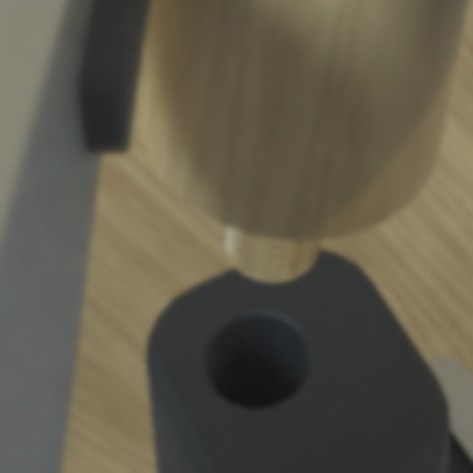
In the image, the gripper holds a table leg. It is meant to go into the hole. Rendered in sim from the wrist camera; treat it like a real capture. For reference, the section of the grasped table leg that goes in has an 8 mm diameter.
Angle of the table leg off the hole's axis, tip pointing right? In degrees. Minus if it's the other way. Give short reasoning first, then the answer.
Tip at (271, 242)
20 mm back along its center line: (297, 72)
If it were straight, that would be at (267, 68)
The difference has a component of 29.7 px right
At about 13.63 px/mm, that's 29.7 / 13.63 = 2.2 mm
Its rear end leans asin(2.2 / 20) = 6° that way, so its tip points left
So: -6
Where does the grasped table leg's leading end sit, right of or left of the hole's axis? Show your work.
Tip at (271, 242), hole at (257, 358)
Gap along the axis ≈ 15.5 mm
Pushed straight in, it lands at (273, 357)
Its miss has a component of 16.4 px right
Scale that way ≈ 11.57 px/mm
Offset = 16.4 / 11.57 = 1.4 mm
So: right
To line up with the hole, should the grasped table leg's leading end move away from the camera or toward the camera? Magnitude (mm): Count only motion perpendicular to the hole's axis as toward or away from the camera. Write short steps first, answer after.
Tip at (271, 242), hole at (257, 358)
Gap along the axis ≈ 15.5 mm
Pushed straight in, it lands at (273, 357)
Its miss has a component of 0.4 px away from the camera
Scale that way ≈ 10.32 px/mm
Offset = 0.4 / 10.32 = 0.0 mm
So: 0.0 mm
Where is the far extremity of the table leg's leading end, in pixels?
(270, 203)
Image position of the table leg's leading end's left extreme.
(224, 241)
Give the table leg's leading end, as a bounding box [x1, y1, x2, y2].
[224, 203, 318, 283]
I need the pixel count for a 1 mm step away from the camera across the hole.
10.3
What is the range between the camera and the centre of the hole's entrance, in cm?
14.3 cm
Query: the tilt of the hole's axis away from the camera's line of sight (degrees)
34°
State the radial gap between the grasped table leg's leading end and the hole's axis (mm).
1.4 mm
